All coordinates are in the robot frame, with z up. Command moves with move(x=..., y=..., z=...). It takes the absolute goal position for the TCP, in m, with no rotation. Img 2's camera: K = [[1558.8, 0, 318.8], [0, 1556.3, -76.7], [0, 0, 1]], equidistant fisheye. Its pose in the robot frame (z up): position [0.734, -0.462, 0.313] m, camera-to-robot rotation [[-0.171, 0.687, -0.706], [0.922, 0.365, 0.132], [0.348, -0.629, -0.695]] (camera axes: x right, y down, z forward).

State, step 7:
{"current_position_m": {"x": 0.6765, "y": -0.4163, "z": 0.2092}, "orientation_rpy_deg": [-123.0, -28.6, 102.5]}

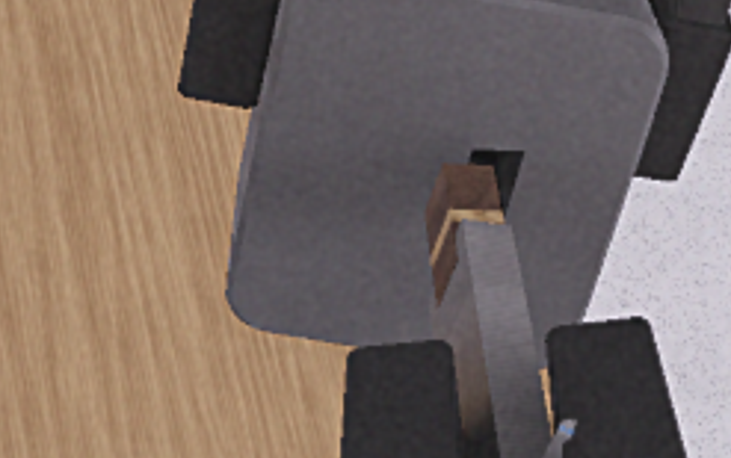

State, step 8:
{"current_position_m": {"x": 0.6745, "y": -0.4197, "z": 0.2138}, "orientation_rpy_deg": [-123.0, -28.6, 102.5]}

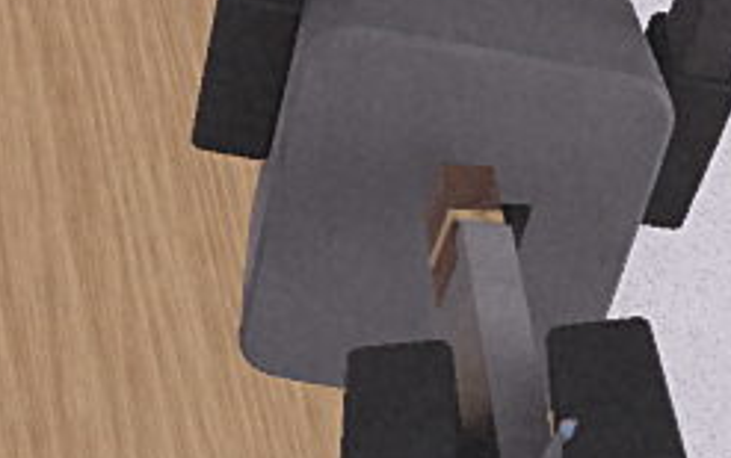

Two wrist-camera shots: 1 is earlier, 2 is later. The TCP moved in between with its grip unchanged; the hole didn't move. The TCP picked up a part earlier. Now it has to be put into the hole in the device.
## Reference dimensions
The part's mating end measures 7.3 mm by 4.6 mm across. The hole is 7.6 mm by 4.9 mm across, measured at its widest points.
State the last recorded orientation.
[-123.0, -28.6, 102.5]
